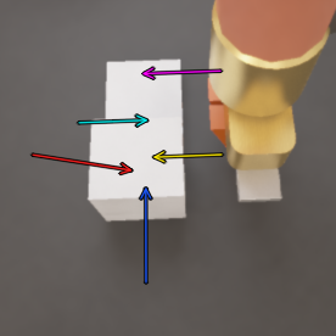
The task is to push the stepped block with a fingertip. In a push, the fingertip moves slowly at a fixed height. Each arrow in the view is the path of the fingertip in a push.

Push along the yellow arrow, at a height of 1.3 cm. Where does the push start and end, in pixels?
From (221, 154) to (154, 157)

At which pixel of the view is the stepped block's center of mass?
(142, 152)

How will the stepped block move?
It slides along with almost no turn.
